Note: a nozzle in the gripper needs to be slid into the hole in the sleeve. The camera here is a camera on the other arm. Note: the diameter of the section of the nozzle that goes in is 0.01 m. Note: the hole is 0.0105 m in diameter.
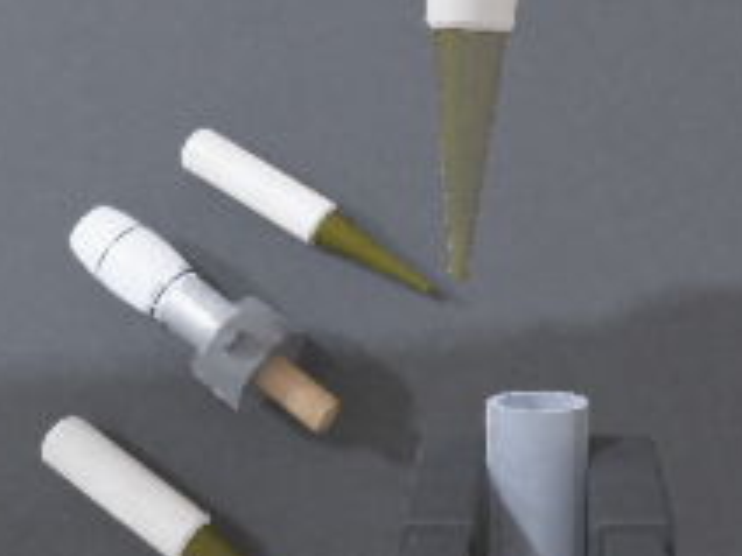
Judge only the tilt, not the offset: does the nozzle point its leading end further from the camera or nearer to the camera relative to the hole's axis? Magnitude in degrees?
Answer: further, 2°
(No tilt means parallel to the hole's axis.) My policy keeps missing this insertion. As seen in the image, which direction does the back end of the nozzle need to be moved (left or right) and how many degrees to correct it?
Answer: Left, 2 degrees
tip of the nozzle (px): [458, 279]
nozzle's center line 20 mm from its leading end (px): [465, 130]
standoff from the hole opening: 16.8 mm
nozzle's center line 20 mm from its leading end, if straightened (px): [460, 130]
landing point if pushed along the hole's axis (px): [456, 407]
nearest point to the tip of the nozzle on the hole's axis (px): [538, 276]
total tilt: 3°
